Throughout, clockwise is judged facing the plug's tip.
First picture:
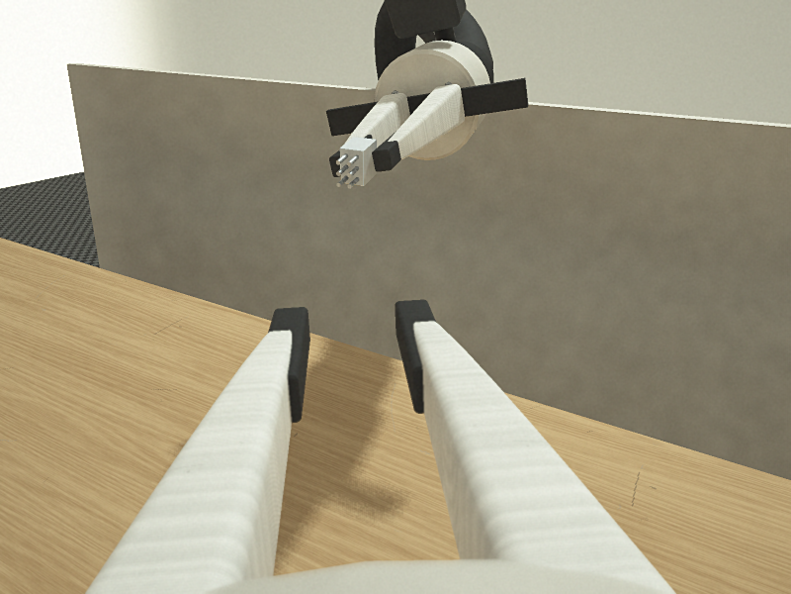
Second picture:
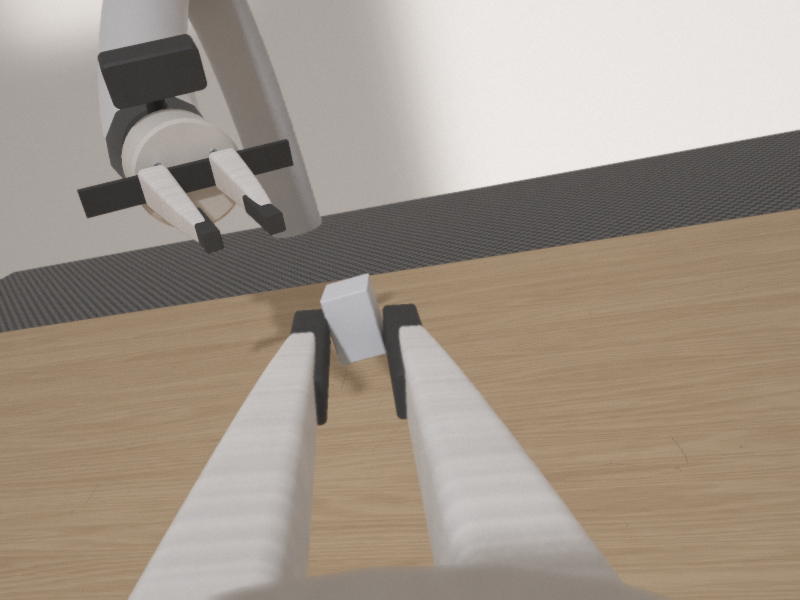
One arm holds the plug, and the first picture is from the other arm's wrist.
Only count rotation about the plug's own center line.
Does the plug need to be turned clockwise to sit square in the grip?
No
